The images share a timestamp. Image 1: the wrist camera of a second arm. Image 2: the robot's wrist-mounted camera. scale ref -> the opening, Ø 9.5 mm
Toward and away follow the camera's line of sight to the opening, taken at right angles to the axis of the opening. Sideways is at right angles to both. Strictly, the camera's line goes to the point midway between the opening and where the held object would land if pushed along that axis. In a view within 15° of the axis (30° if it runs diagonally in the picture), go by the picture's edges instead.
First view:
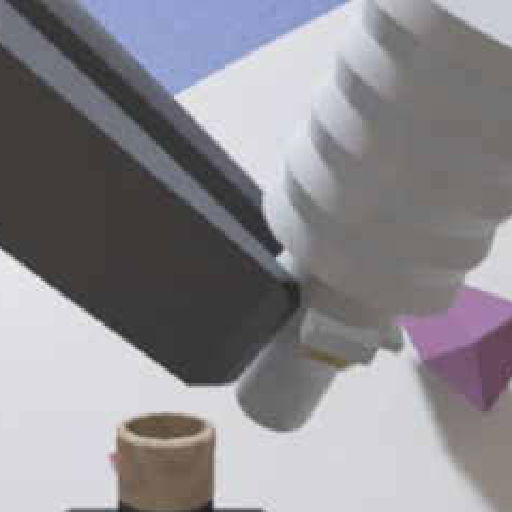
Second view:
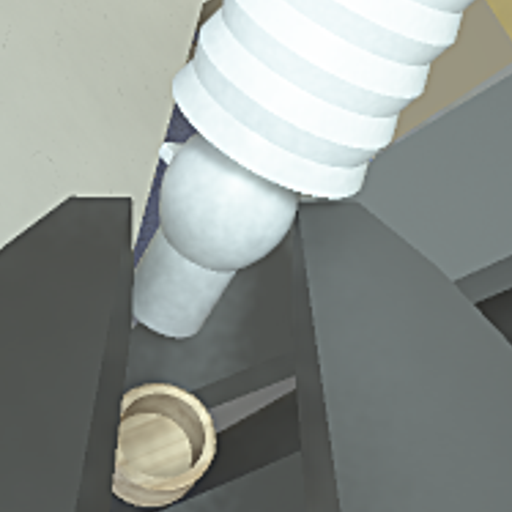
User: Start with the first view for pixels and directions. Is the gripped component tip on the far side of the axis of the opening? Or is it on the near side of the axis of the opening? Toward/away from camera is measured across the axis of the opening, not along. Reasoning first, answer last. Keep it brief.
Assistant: The first view: tip at (271, 402), opening at (165, 426)
The second view: tip at (161, 309), opening at (161, 435)
Let g be the gap along the axis, d the offset away from the first view's camera, and s the offset to the right in the first view
s ≈ 12.1 mm
In the first view it looks 2.7 mm out along the axis: 0.95 g + 0.32 d - 0.02 s = 2.7
In the second view it looks 11.4 mm out along the axis: 0.32 g - 0.75 d + 0.57 s = 11.4
Solving: g = 4.5 mm, d = -4.1 mm
Answer: Near side
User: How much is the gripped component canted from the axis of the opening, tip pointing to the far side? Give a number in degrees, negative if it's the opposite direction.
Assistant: 28
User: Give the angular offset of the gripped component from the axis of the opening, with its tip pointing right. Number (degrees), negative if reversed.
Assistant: -19
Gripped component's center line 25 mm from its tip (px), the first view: (369, 231)
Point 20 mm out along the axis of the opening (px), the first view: (165, 258)
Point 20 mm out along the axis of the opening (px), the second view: (200, 375)
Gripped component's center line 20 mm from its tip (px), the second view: (249, 161)
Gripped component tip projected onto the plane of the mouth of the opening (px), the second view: (154, 324)
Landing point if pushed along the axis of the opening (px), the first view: (269, 439)
